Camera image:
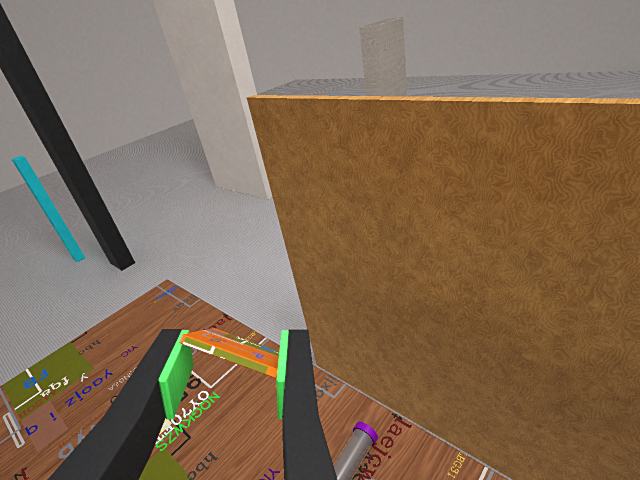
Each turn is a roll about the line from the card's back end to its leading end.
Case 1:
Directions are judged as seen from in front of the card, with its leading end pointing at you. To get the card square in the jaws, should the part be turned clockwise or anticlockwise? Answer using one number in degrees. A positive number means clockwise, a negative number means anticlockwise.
19
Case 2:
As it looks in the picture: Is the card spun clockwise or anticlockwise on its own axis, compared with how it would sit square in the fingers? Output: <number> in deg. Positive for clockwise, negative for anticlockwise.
19
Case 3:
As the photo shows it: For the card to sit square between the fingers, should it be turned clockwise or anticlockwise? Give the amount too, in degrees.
19° anticlockwise
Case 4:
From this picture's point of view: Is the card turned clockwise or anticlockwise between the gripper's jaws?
clockwise
